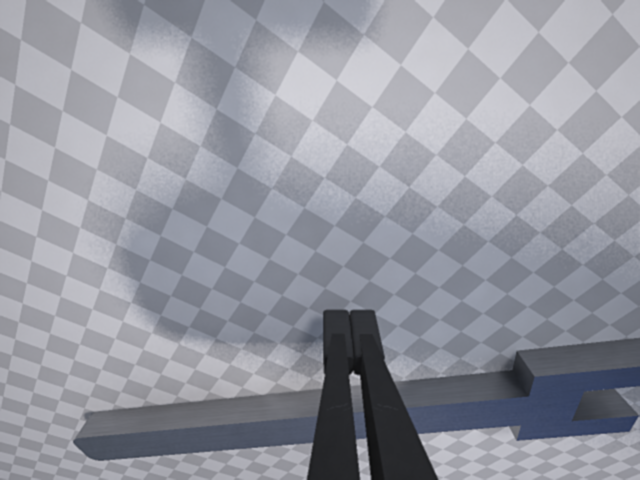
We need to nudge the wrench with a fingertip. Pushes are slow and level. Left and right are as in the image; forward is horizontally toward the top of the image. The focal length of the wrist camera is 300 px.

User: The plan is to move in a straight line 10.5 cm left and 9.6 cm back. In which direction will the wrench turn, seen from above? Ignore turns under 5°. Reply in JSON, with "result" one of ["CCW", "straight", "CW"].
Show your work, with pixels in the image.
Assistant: The push goes from (348, 318) to (144, 450).
In the image, it goes mostly left.
The center of mass is at (366, 411).
The push's line passes above the center of mass.
Pushing left, above the center of mass, turns it counterclockwise.
Answer: {"result": "CCW"}
